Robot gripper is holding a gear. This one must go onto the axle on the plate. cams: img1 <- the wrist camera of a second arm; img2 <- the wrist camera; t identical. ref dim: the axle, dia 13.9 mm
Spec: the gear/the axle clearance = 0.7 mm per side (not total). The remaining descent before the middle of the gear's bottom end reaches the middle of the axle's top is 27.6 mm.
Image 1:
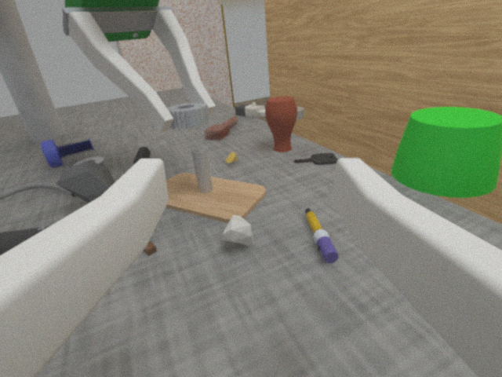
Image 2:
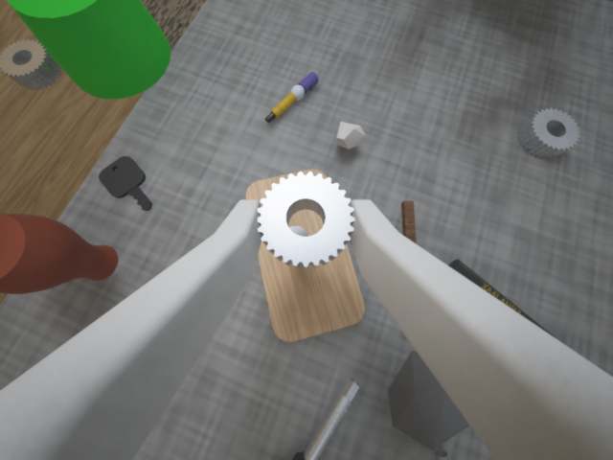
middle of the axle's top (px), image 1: [198, 150]
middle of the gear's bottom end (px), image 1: [188, 123]
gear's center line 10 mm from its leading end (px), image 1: [186, 112]
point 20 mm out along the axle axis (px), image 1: [194, 130]
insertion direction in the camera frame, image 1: [0.09, 0.88, 0.47]
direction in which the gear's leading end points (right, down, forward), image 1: [0.08, 0.89, 0.45]
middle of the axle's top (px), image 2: [295, 238]
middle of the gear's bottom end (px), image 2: [305, 226]
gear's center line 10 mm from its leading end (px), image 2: [305, 220]
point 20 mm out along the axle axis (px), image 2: [294, 230]
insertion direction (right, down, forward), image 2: [-0.02, 0.24, 0.97]
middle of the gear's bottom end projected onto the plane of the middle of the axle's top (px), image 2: [304, 238]
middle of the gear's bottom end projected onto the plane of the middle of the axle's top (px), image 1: [194, 152]
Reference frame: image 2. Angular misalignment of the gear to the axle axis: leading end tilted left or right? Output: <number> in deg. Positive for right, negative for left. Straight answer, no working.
1
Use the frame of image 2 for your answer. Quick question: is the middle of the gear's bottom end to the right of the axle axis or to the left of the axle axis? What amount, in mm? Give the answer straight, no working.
right, 5.0 mm
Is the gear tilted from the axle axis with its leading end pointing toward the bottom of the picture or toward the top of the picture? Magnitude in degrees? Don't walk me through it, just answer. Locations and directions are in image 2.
0 degrees
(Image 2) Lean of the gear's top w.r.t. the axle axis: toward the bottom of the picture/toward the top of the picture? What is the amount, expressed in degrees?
0 degrees
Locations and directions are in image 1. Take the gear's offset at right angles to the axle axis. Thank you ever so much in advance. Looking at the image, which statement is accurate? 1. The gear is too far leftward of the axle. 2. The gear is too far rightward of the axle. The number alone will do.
1
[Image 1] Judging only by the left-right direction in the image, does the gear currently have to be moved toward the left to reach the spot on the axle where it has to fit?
No
